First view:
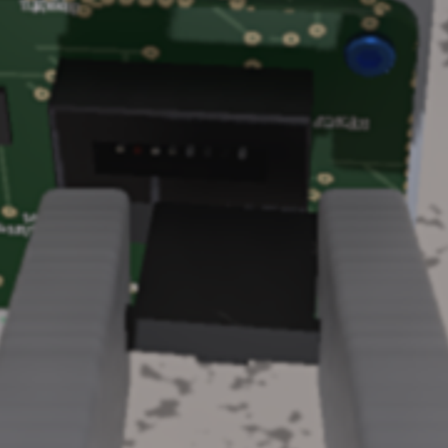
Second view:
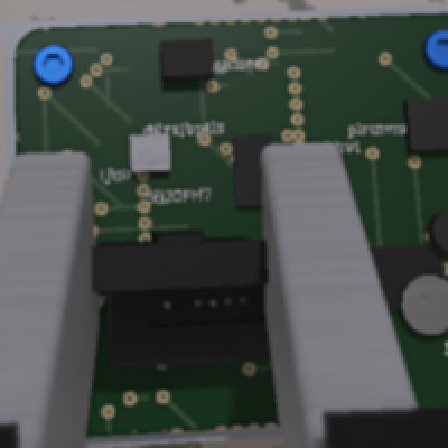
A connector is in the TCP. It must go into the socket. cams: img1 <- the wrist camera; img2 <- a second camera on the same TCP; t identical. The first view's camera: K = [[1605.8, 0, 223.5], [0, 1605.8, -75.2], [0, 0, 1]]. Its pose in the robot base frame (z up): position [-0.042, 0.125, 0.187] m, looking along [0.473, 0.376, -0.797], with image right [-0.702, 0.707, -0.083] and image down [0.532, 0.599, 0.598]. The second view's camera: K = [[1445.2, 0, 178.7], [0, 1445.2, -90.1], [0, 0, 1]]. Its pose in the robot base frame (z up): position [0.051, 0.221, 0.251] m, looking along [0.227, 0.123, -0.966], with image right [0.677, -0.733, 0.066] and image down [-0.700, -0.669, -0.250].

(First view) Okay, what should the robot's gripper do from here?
Swing the connector's rear end 4 degrees to the far side, pivoting on its leading end. Shift the connector 7 mm left and 5 mm to the near side. Then guide it straight in.
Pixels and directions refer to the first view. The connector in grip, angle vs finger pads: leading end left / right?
Right
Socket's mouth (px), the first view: (179, 162)
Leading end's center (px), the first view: (237, 219)
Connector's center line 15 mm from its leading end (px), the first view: (224, 317)
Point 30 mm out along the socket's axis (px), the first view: (147, 380)
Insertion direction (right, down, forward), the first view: [0.08, -0.60, 0.80]
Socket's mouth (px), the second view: (221, 302)
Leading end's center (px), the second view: (168, 257)
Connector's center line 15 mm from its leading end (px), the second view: (178, 263)
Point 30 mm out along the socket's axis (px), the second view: (247, 305)
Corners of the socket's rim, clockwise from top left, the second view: (144, 285), (296, 277), (298, 319), (146, 327)
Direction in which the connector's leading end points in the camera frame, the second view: [-0.08, 0.18, 0.98]
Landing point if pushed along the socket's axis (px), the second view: (167, 257)
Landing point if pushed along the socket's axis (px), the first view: (239, 201)
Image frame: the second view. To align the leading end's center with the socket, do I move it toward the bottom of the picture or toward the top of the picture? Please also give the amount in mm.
Down, 6 mm
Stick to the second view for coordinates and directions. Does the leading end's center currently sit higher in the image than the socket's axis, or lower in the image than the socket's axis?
Higher
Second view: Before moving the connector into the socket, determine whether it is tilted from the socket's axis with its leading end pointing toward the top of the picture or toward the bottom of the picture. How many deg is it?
Up, 4 degrees
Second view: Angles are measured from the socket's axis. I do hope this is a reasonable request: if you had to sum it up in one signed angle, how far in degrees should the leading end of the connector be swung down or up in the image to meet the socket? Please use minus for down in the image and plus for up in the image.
-4°
